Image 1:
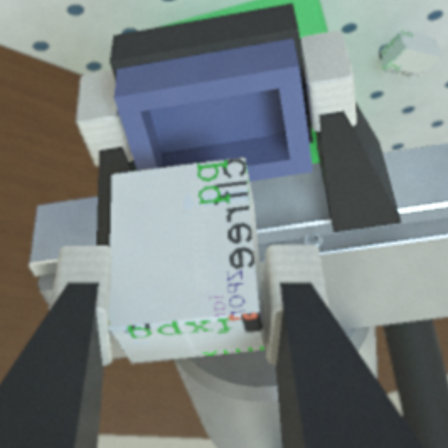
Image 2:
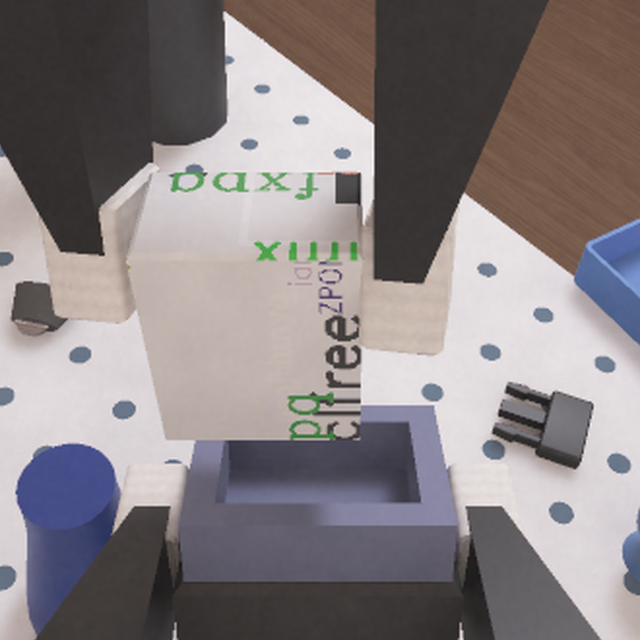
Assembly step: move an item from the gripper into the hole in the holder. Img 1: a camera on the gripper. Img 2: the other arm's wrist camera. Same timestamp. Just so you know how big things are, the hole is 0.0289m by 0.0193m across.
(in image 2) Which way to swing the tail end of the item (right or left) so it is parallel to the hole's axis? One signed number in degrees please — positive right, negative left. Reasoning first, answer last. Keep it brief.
Leading end at [266, 396]
30 mm back along its center line: [251, 229]
If it were straight, that would be at [259, 196]
The difference has a component of 7.0 px left
At about 8.26 px/mm, that's 7.0 / 8.26 = 0.8 mm
Its tail end leans asin(0.8 / 30) = 2° that way, so its leading end points right
=> 2

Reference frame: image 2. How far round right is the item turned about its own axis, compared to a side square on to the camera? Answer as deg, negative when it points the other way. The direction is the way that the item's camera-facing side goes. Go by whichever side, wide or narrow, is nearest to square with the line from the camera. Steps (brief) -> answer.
Across its leading end, its midline runs from [178, 396] to [354, 396]
Square to the camera, that would run from [178, 404] to [353, 388]
So it's rolled about 7° left
=> -7

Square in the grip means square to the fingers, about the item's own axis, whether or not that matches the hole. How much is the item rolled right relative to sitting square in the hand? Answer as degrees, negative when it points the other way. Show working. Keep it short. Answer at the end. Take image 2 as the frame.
Across its leading end, its midline runs from [178, 396] to [354, 396]
Square in the fingers, that would run from [182, 384] to [353, 408]
So it's rolled about 10° right
=> 10

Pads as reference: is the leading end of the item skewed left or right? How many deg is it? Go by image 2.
2° left

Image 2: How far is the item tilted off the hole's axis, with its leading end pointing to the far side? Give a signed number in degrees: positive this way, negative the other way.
15

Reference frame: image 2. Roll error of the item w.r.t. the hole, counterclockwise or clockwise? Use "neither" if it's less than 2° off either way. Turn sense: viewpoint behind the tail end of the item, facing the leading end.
neither

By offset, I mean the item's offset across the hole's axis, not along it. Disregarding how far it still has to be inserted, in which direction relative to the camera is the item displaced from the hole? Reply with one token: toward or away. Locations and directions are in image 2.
toward
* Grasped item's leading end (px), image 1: [185, 186]
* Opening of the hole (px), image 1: [217, 136]
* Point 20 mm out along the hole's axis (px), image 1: [220, 200]
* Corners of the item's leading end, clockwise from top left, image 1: [116, 173], [241, 157], [250, 198], [134, 212]
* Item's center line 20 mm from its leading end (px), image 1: [188, 276]
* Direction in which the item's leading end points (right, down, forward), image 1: [-0.03, -0.81, 0.58]
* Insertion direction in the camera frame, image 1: [0.00, -0.63, 0.77]
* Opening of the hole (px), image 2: [318, 459]
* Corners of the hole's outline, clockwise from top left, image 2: [227, 421], [409, 421], [421, 503], [214, 503]
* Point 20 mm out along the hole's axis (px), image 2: [318, 344]
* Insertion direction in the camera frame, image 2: [0.00, 0.88, 0.48]
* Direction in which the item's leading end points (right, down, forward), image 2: [0.02, 0.72, 0.69]
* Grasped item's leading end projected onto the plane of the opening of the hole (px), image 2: [268, 466]
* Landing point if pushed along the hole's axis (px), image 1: [185, 147]
